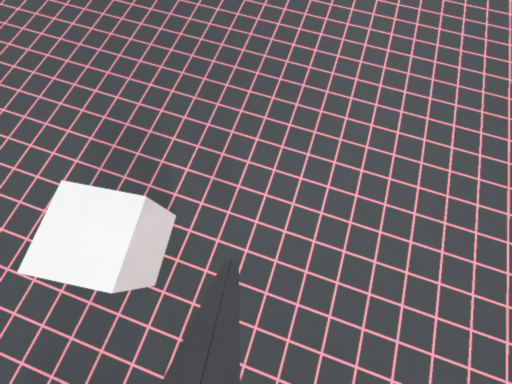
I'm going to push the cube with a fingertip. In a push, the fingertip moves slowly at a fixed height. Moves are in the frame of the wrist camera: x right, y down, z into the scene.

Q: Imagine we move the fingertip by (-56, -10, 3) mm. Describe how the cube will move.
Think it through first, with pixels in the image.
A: The push goes from (232, 262) to (118, 239).
In the image, it goes mostly left.
The center of mass is at (112, 238). Projected to the push's height, it's at (107, 237).
The push's line passes through the center of mass.
Pushing left, through the center of mass, slides it with almost no turn.
Answer: It slides along with almost no turn.
